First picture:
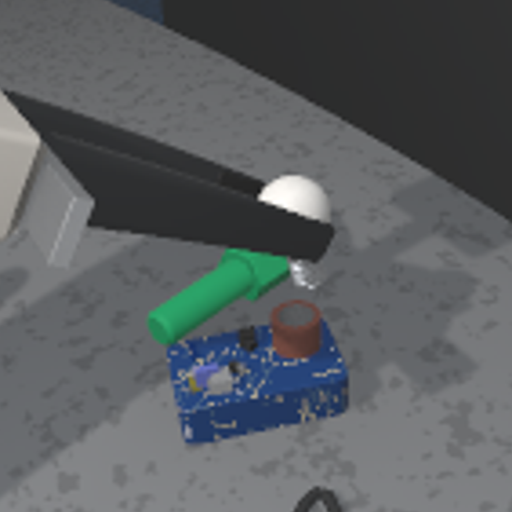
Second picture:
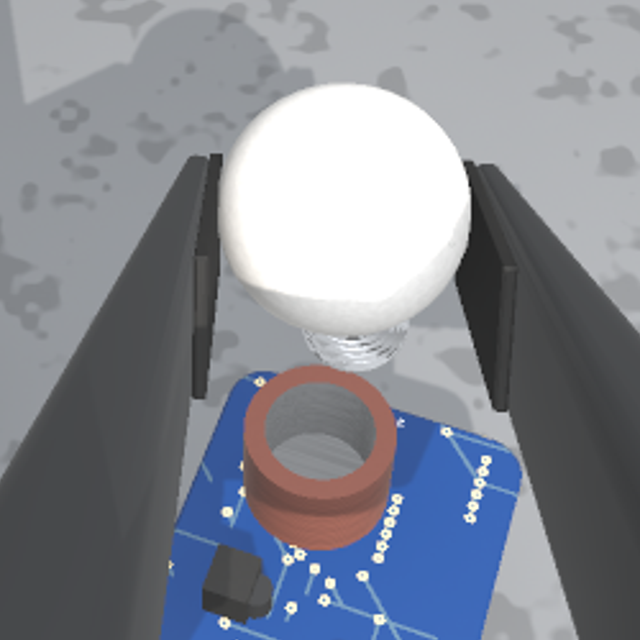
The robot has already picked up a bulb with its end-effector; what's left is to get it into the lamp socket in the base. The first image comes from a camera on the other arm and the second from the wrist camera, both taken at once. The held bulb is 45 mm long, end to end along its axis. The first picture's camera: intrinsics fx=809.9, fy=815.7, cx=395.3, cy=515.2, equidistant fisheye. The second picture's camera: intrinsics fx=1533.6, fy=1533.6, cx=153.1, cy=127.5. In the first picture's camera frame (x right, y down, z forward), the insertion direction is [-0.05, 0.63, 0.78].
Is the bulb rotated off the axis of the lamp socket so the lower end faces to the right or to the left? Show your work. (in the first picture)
Lower end at (309, 279)
30 mm back along its center line: (293, 215)
If it were straight, that would be at (308, 214)
The difference has a component of 15.4 px to the left
At about 2.66 px/mm, that's 15.4 / 2.66 = 5.8 mm
Its tail end leans asin(5.8 / 30) = 11° that way, so its lower end points to the right
=> Right

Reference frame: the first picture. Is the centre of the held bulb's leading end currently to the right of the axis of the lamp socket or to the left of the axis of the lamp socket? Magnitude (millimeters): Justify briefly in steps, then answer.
Lower end at (309, 279), lamp socket at (295, 315)
Gap along the axis ≈ 18.3 mm
Pushed straight in, it lands at (310, 315)
Its miss has a component of 14.8 px to the right
Scale that way ≈ 2.42 px/mm
Offset = 14.8 / 2.42 = 6.1 mm
=> Right, 6.1 mm
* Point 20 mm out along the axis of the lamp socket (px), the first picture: (294, 275)
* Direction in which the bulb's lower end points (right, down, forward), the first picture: [0.14, 0.62, 0.77]
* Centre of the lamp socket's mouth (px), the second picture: (320, 429)
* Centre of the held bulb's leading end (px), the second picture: (355, 326)
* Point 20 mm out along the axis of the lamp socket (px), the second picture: (326, 348)
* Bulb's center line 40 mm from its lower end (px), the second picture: (338, 169)
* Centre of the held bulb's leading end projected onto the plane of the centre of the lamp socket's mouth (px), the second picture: (347, 400)
